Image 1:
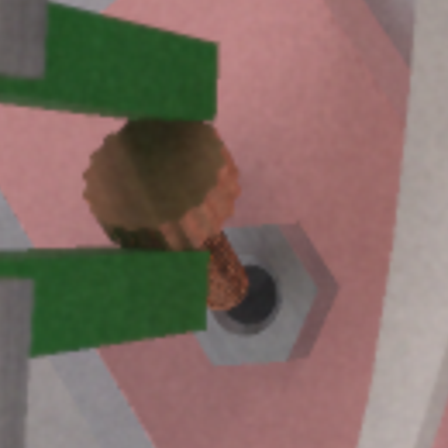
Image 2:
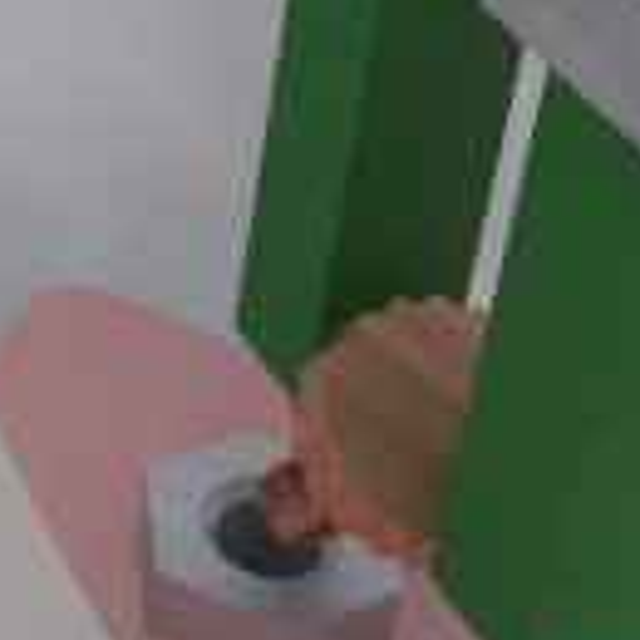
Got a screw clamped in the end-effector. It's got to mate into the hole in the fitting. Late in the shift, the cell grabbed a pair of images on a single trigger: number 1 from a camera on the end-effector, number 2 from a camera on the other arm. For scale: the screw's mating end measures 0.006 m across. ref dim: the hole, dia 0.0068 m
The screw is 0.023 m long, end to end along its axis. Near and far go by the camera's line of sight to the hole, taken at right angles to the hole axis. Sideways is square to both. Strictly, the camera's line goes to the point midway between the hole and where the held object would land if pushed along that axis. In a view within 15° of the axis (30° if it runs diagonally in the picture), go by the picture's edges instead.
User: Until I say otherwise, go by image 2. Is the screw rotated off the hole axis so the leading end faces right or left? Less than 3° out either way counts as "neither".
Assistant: left
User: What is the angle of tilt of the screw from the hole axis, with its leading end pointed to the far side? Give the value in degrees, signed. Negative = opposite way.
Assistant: 29
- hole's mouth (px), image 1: [244, 295]
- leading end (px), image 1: [223, 288]
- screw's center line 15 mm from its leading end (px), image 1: [179, 213]
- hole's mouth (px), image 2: [270, 526]
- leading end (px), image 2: [299, 501]
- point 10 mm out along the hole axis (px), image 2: [291, 413]
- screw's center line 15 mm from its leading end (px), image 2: [392, 452]
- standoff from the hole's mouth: 2.7 mm
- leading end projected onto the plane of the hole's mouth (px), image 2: [294, 531]
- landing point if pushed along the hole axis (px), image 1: [234, 287]
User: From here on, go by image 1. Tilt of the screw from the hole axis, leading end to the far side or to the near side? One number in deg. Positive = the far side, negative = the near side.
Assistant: 9
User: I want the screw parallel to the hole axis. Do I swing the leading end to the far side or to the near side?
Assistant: near side
